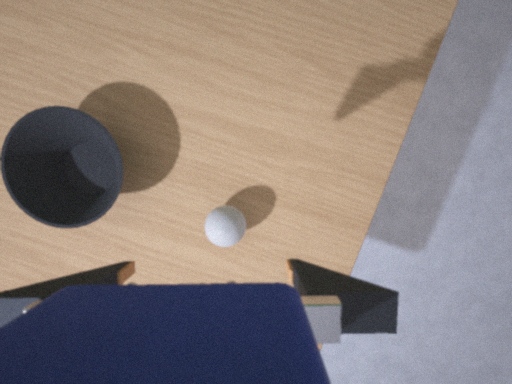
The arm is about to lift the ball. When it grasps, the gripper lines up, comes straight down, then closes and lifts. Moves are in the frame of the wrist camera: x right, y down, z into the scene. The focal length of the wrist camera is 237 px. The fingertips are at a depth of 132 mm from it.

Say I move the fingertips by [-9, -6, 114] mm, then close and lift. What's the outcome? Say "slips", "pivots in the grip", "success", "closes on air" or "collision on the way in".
success

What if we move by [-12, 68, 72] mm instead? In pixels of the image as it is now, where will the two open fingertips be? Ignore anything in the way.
[164, 319] and [261, 317]

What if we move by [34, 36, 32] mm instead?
[207, 304] and [328, 302]

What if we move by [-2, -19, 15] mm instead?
[144, 227] and [279, 225]

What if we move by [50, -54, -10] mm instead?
[222, 168] and [384, 165]

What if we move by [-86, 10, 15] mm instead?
[10, 274] and [145, 272]

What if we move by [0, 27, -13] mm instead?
[122, 328] and [289, 325]

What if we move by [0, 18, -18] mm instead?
[116, 316] and [290, 313]

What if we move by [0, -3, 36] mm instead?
[161, 246] and [279, 244]
